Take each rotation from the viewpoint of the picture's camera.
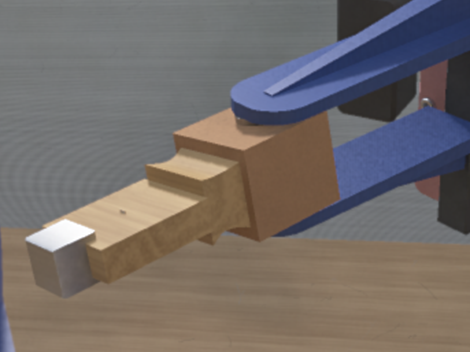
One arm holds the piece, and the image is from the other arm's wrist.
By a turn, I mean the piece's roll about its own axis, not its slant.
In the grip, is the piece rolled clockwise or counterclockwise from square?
Counterclockwise
